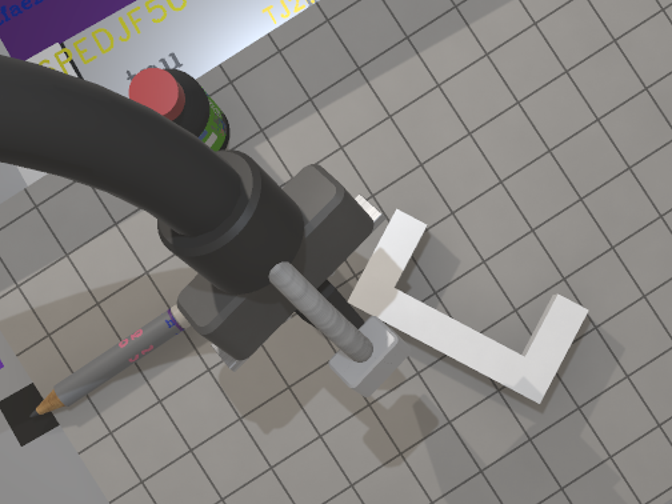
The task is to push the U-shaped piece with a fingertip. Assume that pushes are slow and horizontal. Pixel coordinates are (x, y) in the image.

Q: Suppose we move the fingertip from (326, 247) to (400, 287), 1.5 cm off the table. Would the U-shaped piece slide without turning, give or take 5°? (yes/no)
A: yes
